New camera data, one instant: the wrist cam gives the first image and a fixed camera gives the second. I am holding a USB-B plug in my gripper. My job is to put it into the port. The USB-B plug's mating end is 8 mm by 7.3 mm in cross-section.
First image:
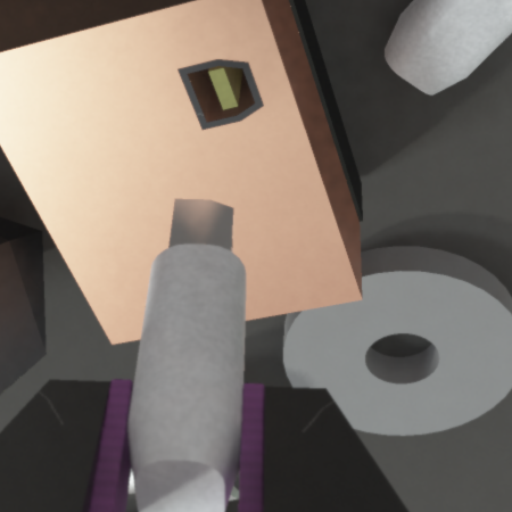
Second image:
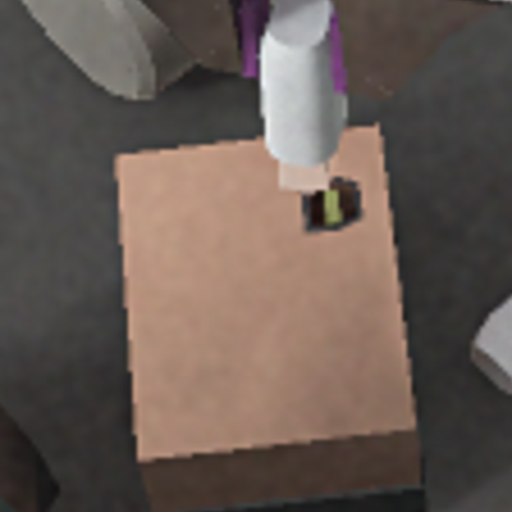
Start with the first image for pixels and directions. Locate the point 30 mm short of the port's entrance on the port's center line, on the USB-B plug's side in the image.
(200,232)

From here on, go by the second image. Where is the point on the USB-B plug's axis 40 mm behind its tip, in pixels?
(300,20)

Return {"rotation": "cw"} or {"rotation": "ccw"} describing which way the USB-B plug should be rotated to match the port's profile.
{"rotation": "ccw"}

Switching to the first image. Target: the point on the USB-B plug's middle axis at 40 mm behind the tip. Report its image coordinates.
(181,488)

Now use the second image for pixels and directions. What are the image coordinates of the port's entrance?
(331,203)

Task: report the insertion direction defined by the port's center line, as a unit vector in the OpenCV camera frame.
[0.06, 0.46, 0.88]

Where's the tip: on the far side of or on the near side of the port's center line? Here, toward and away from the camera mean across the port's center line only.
near side

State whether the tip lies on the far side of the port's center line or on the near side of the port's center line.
near side

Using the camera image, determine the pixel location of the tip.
(309,171)

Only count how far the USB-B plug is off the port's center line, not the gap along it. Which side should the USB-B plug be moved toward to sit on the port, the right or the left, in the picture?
right

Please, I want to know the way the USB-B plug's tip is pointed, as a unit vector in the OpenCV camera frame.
[0.02, 0.47, 0.88]

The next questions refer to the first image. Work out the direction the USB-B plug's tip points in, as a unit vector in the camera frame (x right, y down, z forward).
[0.04, -0.61, 0.79]

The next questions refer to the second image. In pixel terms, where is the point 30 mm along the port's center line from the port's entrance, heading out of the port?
(318,101)

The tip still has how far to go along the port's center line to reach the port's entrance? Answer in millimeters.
20.2 mm

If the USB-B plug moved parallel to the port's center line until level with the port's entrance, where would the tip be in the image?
(318,238)

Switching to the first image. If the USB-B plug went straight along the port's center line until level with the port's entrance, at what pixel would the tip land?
(218,132)

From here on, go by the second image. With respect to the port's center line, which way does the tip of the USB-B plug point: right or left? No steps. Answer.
left

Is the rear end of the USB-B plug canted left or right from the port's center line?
right

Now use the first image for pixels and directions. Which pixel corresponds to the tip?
(204,223)

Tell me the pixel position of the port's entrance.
(222,92)

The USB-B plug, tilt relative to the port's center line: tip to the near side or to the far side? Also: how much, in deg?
far side, 1°

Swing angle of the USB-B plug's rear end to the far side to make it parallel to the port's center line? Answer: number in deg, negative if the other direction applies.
+1
